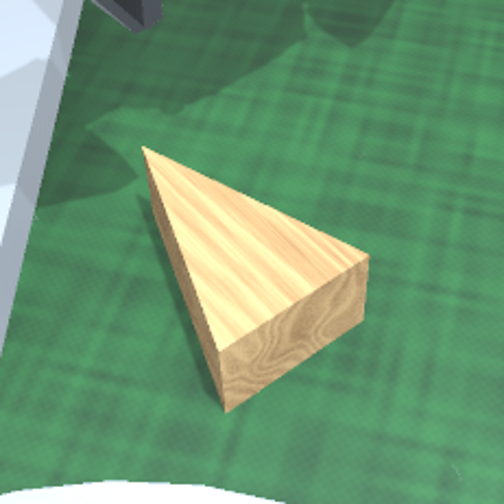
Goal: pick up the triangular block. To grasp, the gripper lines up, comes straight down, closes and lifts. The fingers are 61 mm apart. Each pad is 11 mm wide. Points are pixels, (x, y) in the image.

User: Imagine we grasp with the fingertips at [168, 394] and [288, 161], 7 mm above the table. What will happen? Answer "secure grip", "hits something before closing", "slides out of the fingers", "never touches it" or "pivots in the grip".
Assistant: secure grip
